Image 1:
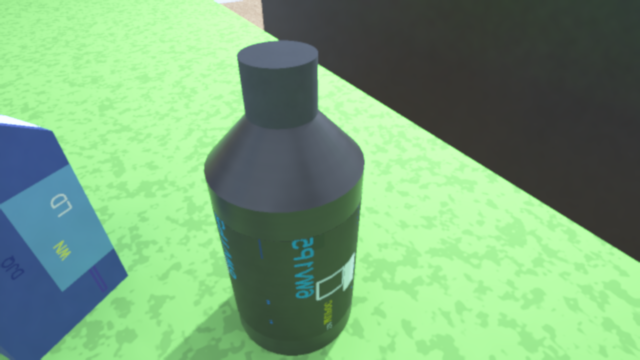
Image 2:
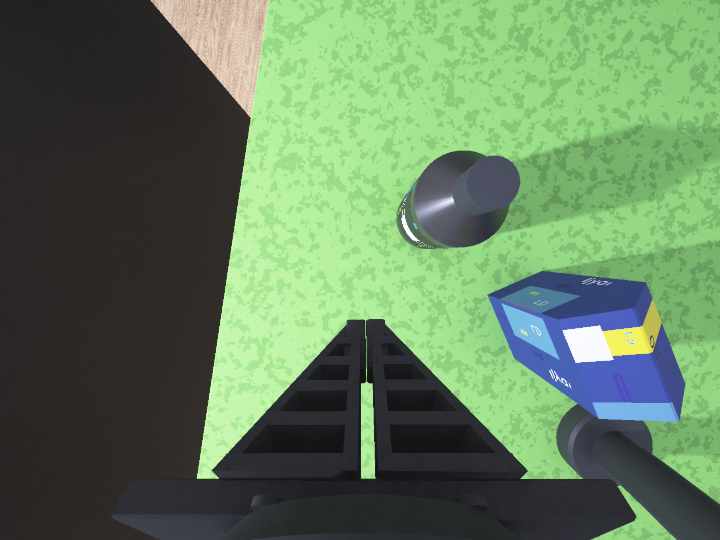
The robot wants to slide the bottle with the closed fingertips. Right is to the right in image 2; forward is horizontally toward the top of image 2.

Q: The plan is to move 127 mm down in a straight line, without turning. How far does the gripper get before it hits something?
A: All the way
